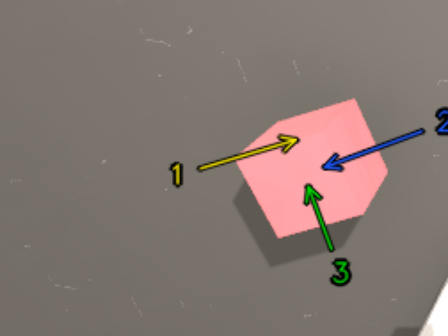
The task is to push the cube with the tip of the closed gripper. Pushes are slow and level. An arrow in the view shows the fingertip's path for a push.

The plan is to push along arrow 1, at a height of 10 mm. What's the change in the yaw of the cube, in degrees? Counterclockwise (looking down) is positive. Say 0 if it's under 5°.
-27
